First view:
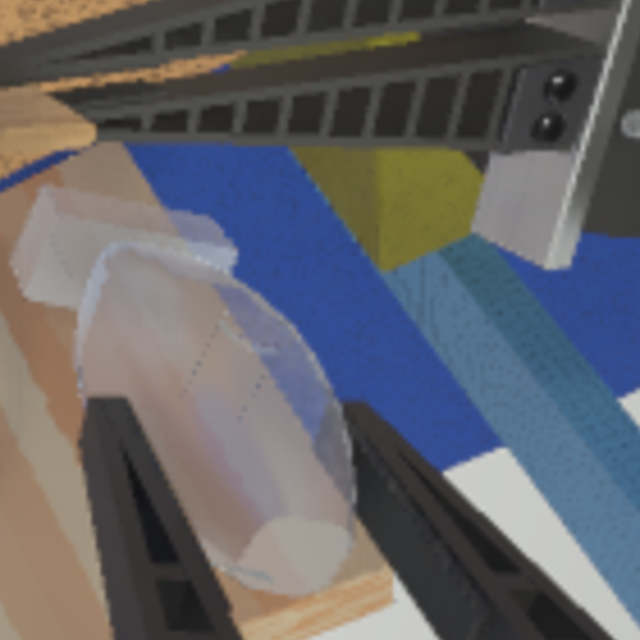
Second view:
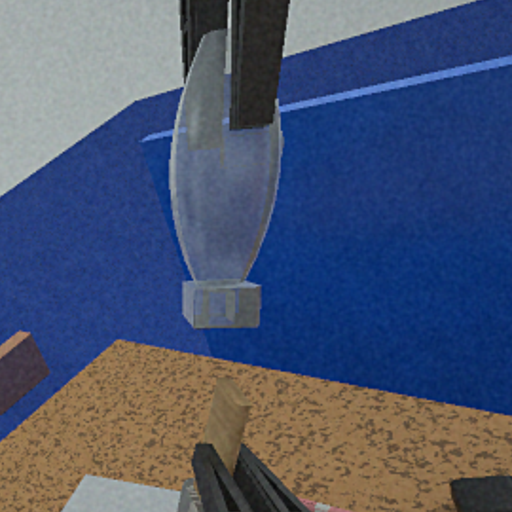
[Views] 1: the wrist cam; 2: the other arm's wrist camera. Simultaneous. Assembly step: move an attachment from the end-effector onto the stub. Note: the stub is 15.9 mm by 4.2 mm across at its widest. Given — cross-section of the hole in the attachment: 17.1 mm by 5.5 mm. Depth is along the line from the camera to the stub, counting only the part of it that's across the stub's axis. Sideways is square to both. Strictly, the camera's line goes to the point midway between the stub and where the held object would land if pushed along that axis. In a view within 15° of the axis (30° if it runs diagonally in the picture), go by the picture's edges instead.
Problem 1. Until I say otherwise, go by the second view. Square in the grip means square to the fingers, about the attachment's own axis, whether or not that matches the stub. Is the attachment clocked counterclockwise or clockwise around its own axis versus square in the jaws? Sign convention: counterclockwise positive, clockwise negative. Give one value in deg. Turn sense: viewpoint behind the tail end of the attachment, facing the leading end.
-12

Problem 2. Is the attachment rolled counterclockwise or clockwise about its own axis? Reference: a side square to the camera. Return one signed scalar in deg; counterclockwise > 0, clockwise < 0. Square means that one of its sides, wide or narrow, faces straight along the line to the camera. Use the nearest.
9

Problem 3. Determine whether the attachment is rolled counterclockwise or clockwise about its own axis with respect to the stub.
clockwise

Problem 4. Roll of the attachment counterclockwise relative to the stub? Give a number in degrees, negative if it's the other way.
-12

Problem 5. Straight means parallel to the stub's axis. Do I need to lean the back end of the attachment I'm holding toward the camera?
Yes.

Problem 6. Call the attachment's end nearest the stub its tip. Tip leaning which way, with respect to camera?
Toward the camera.
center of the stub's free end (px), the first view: (47, 138)
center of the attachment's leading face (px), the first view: (110, 241)
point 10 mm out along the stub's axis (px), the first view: (82, 163)
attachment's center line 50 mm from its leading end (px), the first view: (246, 475)
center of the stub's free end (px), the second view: (233, 390)
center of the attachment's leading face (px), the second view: (217, 320)
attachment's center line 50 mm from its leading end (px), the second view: (224, 98)
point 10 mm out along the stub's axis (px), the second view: (242, 355)
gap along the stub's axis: 19.4 mm
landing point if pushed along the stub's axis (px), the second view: (202, 390)
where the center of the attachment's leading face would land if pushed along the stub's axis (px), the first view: (42, 187)

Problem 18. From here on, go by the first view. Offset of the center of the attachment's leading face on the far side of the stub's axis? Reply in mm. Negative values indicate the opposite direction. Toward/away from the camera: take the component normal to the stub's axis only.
5.1
